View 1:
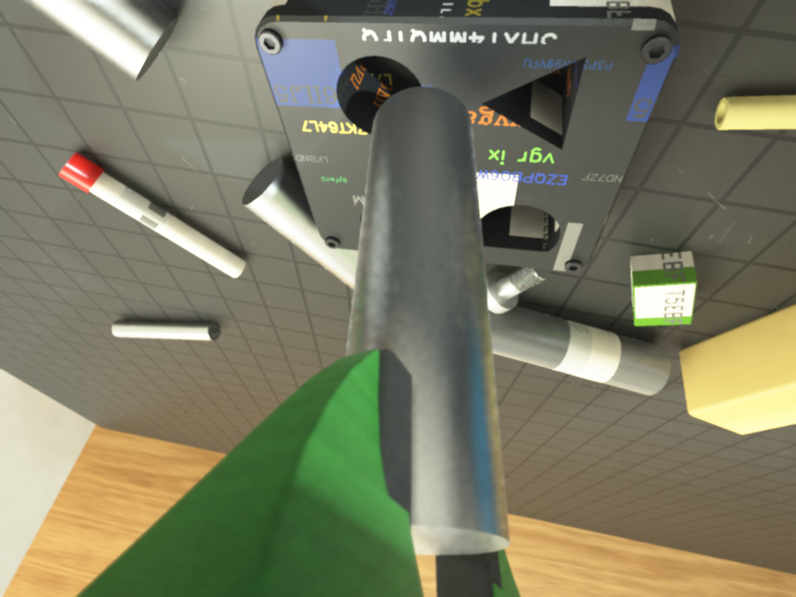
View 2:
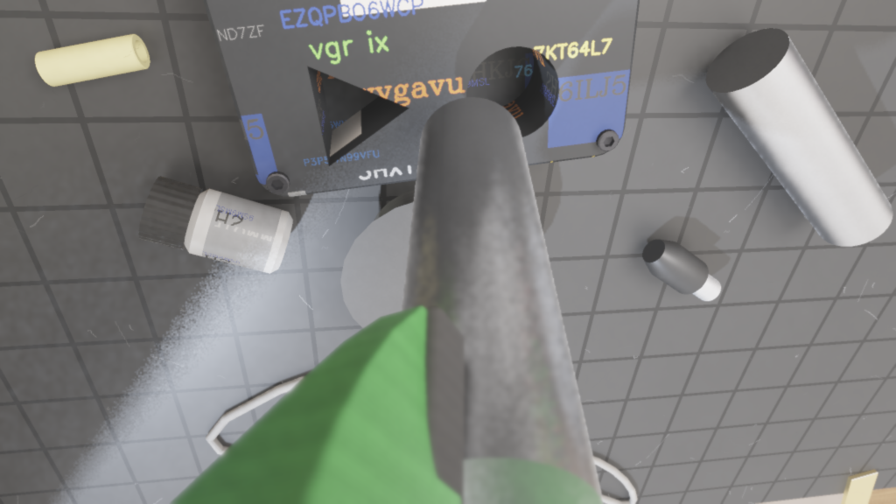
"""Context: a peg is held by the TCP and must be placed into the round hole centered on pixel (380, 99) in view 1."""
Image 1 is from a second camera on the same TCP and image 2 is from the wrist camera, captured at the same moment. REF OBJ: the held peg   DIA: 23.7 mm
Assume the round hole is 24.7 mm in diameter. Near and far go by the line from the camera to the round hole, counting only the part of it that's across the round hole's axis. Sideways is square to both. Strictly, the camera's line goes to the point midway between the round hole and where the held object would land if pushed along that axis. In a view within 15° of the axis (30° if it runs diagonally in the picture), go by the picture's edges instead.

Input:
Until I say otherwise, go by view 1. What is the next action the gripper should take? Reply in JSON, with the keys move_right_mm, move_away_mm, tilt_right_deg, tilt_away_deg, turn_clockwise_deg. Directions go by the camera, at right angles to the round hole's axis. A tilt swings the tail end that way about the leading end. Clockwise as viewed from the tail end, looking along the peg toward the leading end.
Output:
{"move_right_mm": -12.5, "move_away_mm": 8.5, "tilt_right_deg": -8, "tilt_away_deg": 5, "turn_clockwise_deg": 0}

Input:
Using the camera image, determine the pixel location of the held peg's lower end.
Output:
(422, 133)

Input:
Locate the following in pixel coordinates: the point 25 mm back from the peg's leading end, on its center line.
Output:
(421, 207)

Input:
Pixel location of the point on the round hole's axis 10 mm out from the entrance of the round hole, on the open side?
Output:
(372, 123)

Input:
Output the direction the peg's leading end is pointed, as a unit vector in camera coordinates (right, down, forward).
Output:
[0.04, -0.81, 0.59]

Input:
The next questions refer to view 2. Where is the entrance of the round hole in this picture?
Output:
(513, 95)

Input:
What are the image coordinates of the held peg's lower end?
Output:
(470, 145)

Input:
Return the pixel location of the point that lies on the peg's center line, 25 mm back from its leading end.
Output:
(474, 204)

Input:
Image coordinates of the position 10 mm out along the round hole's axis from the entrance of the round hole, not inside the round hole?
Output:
(522, 109)

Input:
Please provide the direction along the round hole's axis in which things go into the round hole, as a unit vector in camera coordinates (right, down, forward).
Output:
[-0.14, -0.55, 0.83]

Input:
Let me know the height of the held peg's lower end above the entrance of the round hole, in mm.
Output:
18.2

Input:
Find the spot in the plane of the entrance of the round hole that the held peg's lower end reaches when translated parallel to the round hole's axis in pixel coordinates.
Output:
(458, 117)

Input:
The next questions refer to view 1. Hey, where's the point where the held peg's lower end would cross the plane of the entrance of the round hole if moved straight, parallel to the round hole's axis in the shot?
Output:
(433, 87)
